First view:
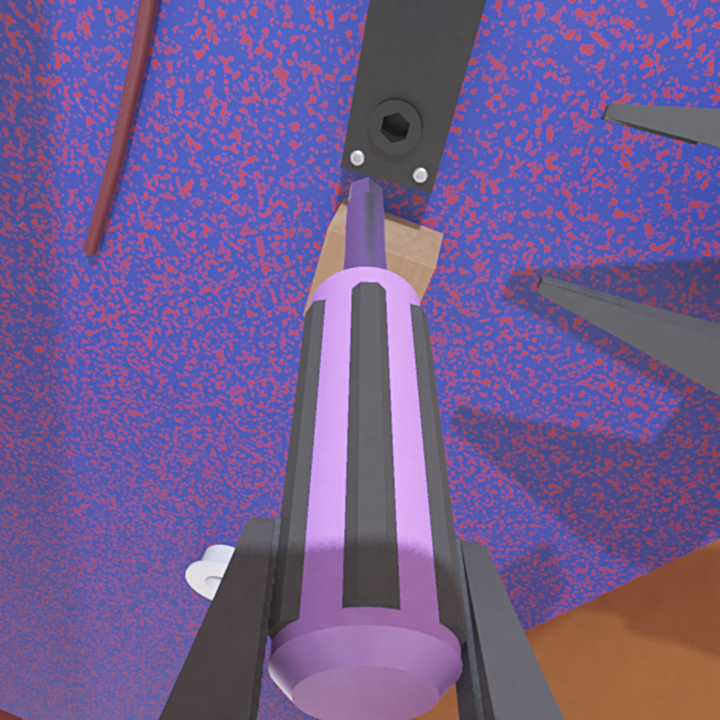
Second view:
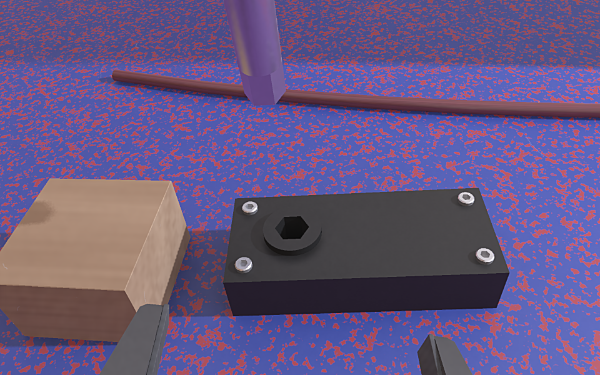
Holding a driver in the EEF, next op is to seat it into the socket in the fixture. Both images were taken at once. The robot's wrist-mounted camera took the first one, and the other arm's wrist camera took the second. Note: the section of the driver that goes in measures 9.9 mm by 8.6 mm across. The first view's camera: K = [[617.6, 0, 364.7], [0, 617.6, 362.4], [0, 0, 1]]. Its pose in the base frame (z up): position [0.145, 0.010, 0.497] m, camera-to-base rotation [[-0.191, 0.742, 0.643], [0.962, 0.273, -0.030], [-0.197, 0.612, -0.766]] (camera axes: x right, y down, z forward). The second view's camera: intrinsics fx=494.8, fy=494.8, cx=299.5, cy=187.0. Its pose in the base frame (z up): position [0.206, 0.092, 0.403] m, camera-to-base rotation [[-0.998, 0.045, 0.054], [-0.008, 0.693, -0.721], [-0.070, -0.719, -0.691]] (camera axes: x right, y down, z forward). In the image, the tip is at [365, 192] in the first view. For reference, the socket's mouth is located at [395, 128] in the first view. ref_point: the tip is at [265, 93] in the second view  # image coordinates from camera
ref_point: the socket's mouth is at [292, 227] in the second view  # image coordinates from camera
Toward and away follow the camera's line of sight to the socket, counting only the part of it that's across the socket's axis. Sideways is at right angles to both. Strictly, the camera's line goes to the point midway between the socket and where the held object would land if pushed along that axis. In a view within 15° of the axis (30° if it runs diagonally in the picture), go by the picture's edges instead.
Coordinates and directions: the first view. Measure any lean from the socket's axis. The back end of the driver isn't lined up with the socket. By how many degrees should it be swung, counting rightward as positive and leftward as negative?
-11°
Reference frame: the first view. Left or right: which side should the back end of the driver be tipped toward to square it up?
Left
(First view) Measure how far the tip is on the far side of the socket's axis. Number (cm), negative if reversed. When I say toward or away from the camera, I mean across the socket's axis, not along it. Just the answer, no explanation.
0.2
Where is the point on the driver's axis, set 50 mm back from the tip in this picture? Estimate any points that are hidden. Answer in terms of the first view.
[365, 297]
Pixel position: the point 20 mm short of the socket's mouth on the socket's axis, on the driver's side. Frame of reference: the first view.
[384, 148]
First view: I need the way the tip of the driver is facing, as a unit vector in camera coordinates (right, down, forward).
[0.00, -0.65, 0.76]
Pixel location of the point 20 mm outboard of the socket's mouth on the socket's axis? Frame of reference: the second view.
[286, 179]
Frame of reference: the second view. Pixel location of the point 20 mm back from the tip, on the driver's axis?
[253, 23]
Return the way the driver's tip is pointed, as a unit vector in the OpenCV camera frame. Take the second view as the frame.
[0.07, 0.57, 0.82]
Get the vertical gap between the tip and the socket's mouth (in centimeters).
4.8 cm
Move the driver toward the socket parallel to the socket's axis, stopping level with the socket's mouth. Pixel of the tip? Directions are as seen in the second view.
[284, 228]
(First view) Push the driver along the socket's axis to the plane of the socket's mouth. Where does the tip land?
[393, 135]
